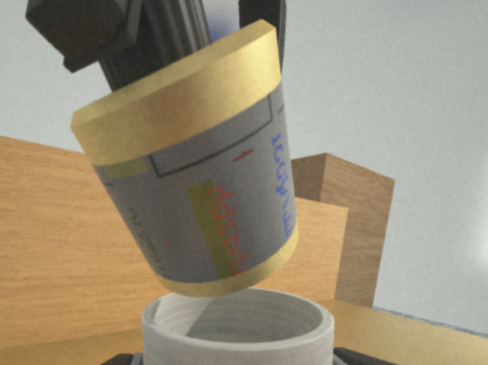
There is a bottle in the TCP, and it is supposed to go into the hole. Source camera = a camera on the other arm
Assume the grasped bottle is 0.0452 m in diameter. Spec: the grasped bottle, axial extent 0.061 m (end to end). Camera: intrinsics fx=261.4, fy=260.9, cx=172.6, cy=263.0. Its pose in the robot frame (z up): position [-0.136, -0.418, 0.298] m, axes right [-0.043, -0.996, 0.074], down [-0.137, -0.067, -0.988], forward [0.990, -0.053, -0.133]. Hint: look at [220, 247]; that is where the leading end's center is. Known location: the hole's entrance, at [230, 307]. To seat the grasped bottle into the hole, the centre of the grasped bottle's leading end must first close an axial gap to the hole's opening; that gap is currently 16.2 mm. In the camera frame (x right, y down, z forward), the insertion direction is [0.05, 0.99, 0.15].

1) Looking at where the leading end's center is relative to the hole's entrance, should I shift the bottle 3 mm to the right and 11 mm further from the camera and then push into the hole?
Not yet. That move goes the wrong way. Swing the bottle's tail end 14 degrees to the right and 32 degrees further from the camera, pivoting on its leading end. Shift the bottle 3 mm to the right and 11 mm nearer to the camera. Then guide it straight in.

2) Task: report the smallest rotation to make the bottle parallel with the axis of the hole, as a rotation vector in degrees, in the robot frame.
[21, 27, -3]

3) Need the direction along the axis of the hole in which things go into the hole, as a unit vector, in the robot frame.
[0.01, -0.12, -0.99]

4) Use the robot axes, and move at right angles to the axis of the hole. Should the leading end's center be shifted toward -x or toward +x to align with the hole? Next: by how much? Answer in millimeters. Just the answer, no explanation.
-x, 11 mm

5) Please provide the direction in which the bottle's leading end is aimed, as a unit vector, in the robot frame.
[0.45, -0.44, -0.77]
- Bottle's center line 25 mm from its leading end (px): [196, 175]
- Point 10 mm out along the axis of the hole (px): [229, 272]
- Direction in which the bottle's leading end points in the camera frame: [0.37, 0.73, 0.57]
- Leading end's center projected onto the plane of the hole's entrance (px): [221, 296]
